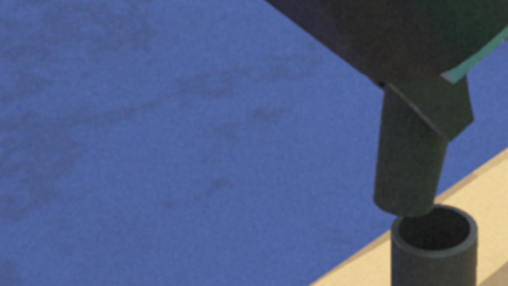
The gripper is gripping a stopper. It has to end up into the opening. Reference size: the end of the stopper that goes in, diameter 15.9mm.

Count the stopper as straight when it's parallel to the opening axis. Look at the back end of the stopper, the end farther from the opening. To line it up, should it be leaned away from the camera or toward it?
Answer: Toward it
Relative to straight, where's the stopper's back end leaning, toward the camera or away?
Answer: It's leaning away from the camera.
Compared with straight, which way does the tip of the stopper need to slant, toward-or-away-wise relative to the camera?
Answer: Away from the camera
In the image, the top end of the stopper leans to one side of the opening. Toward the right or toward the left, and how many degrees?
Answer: Toward the right, 8°
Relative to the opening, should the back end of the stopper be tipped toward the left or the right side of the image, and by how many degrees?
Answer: Toward the left side, 8 degrees
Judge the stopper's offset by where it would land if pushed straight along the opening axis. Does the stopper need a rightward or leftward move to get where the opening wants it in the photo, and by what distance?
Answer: Rightward, 7.1 mm
